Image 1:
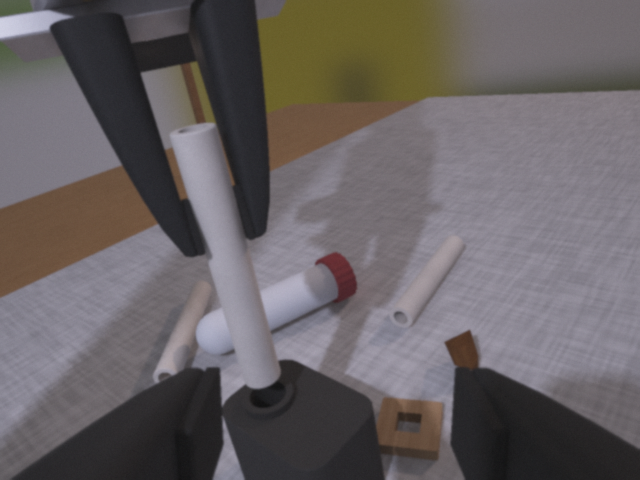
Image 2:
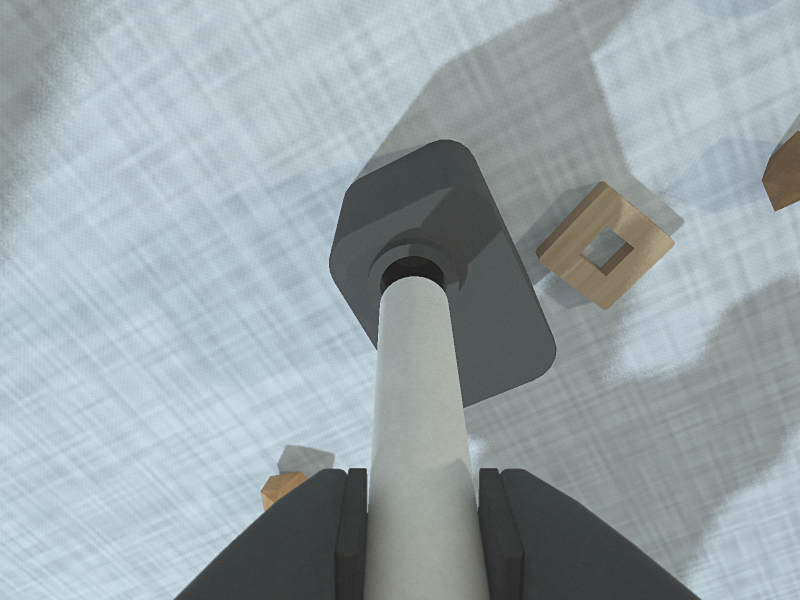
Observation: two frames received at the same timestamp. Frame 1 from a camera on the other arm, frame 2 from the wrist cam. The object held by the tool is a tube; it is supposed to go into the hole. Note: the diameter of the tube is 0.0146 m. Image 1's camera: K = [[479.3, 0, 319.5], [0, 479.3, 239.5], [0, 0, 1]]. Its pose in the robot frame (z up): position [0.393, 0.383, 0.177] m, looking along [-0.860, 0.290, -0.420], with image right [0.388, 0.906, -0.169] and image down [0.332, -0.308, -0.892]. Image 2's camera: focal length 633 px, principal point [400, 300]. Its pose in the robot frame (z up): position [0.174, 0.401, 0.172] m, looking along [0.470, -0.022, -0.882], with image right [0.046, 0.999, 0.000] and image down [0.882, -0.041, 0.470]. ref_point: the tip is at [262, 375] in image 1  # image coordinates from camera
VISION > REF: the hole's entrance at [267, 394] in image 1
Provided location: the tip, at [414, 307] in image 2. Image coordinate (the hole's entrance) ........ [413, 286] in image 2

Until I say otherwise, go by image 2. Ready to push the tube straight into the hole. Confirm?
Yes. It's lined up and straight, so push it straight in.
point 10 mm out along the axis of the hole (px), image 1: [262, 374]
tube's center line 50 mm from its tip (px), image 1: [231, 264]
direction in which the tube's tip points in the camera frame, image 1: [0.17, 0.89, 0.42]
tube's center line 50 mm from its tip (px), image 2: [421, 474]
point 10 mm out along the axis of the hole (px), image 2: [414, 307]
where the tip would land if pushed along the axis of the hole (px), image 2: [413, 286]
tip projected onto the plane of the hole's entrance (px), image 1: [267, 394]
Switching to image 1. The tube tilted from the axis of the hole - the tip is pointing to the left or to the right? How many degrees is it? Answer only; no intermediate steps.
0.0°
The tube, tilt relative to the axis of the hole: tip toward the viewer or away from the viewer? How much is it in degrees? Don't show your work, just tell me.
0.0°
